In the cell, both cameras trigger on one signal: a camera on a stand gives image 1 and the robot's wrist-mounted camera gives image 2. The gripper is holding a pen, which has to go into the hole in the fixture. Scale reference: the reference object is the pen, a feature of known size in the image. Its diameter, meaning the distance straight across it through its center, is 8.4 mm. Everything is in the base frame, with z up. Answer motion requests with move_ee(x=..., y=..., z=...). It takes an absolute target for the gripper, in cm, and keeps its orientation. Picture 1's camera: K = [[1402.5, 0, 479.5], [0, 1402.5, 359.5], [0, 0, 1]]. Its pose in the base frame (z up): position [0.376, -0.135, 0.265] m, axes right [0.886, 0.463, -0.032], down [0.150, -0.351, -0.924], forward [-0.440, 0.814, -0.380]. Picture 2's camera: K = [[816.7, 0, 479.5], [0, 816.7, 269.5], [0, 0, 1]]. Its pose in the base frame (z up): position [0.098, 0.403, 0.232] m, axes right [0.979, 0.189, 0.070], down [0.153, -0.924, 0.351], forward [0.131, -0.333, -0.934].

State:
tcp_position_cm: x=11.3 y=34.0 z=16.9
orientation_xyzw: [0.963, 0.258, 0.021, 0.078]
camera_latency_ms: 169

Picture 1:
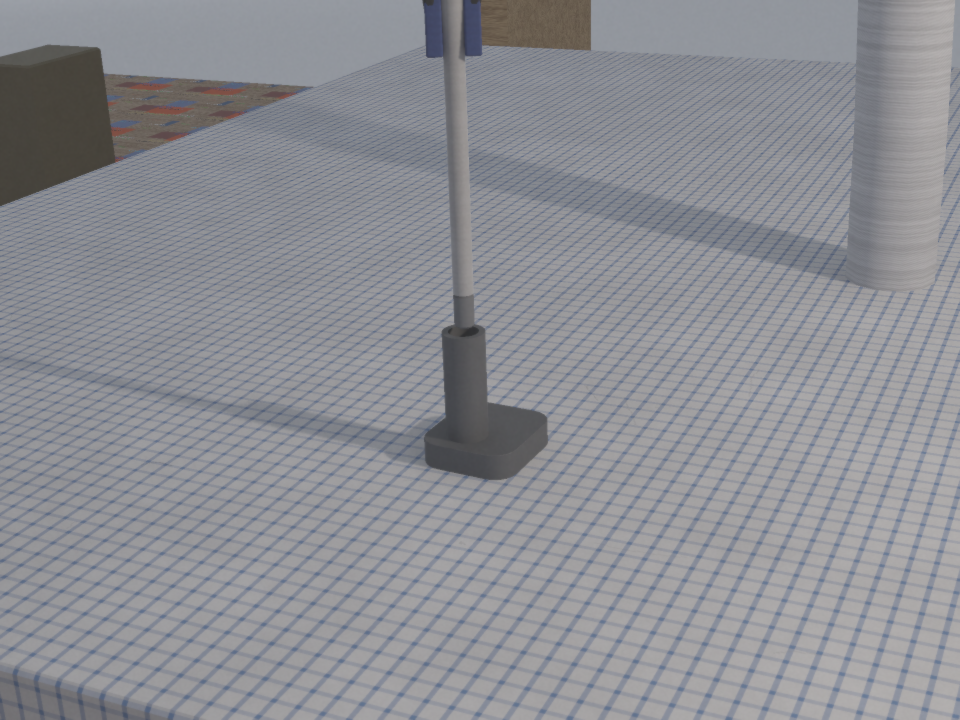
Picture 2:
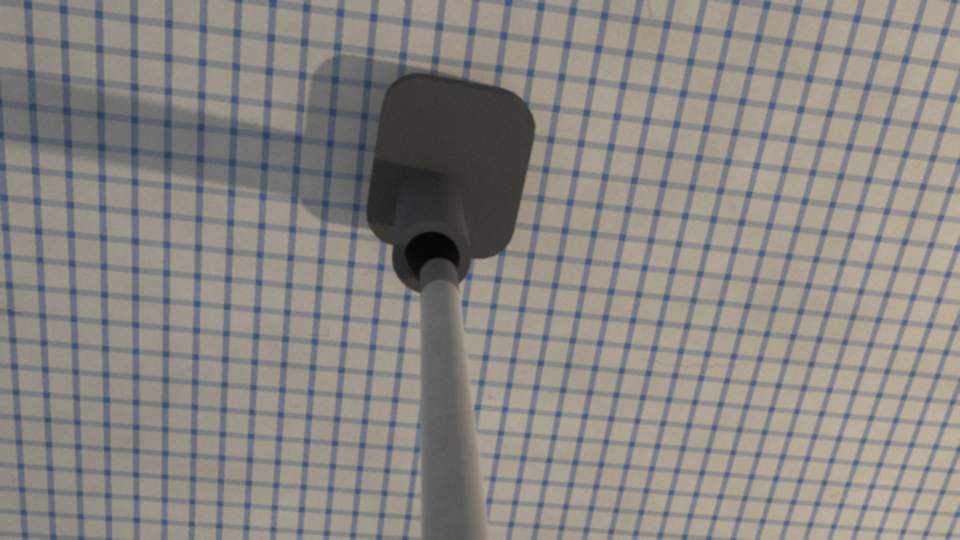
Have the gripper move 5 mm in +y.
move_ee(x=11.3, y=34.5, z=16.9)

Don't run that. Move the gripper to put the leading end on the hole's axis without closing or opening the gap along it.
move_ee(x=11.1, y=34.2, z=16.9)
